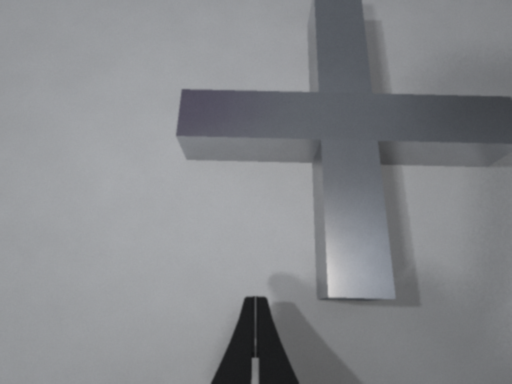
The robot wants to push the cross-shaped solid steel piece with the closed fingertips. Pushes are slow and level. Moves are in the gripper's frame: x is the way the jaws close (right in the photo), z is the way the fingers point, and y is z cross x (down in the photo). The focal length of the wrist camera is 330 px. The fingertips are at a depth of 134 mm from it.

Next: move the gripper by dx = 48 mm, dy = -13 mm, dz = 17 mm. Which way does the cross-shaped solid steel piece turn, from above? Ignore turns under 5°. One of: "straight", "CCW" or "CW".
CCW

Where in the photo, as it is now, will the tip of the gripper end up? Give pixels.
(367, 247)

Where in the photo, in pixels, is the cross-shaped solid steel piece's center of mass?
(340, 129)

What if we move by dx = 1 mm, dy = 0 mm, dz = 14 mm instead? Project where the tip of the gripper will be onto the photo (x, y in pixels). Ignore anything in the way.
(259, 273)

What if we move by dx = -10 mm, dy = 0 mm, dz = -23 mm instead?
(225, 353)
